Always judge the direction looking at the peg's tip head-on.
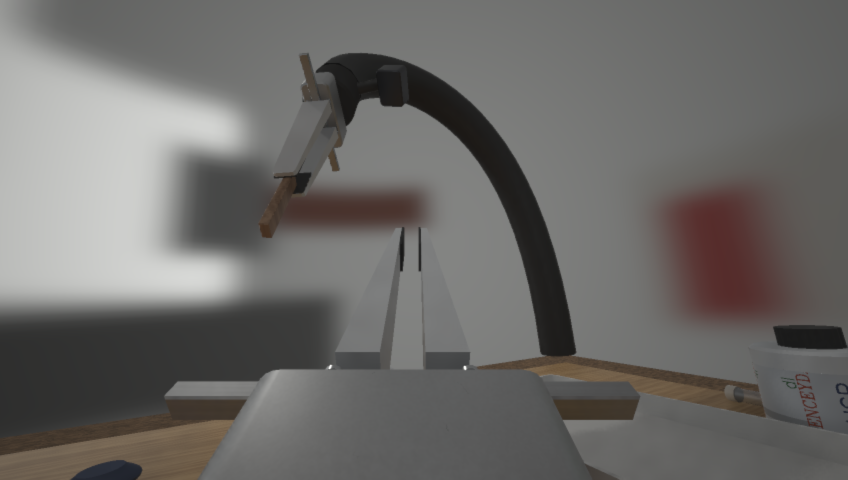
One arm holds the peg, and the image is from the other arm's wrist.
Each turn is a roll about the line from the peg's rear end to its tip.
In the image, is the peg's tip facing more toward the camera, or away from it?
Toward

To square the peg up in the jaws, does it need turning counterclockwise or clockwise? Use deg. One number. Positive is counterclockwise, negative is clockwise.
12

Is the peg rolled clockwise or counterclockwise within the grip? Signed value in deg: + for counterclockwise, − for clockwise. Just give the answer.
-12
